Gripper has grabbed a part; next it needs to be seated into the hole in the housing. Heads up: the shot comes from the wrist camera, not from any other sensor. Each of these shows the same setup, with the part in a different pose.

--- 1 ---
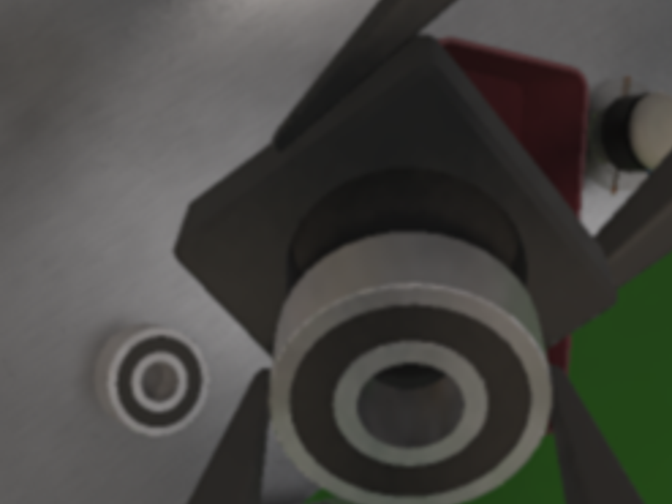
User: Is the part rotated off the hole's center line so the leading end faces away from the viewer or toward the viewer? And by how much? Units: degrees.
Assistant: 0.0°
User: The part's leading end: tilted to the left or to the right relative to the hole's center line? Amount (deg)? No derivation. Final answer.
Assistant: 0.0°
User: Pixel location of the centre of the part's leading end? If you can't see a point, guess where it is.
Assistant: [408, 348]
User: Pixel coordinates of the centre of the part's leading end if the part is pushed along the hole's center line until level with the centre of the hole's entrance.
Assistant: [406, 277]

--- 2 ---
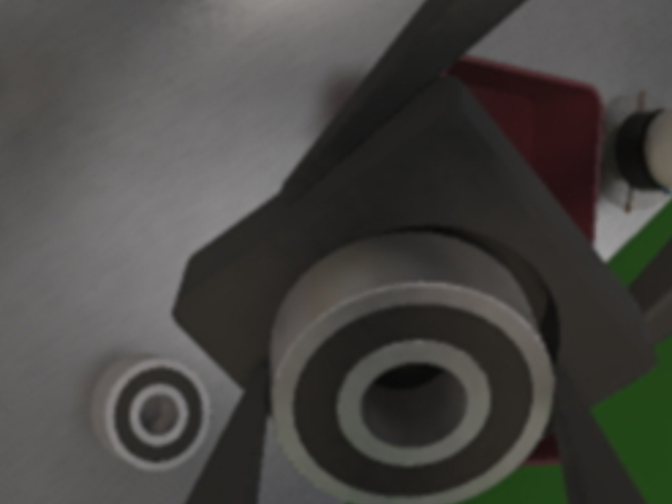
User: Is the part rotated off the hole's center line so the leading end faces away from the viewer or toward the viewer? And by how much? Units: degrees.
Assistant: 0.1° away
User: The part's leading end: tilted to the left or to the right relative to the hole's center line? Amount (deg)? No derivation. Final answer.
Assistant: 5.0° left
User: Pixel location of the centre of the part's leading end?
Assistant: [403, 349]
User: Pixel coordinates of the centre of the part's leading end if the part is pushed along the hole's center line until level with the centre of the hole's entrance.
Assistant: [403, 341]

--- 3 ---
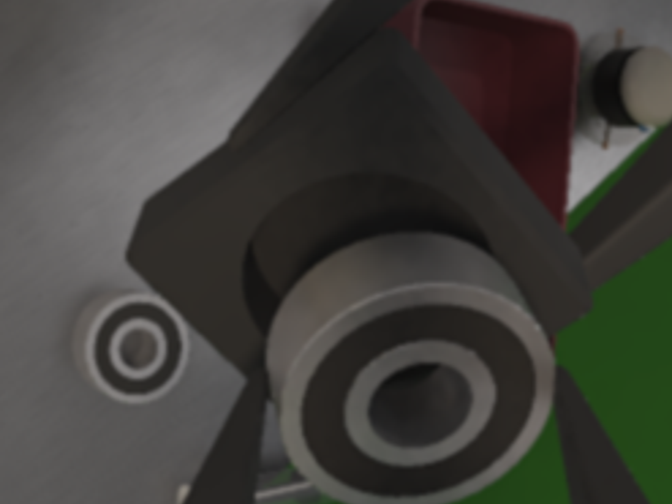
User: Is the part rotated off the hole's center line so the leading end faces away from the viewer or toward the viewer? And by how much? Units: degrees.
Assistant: 3.2° away
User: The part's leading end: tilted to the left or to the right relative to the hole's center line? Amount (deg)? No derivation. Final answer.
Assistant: 11.5° left
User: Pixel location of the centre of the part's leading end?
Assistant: [398, 349]
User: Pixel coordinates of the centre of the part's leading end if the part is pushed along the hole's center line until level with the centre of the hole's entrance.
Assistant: [397, 300]
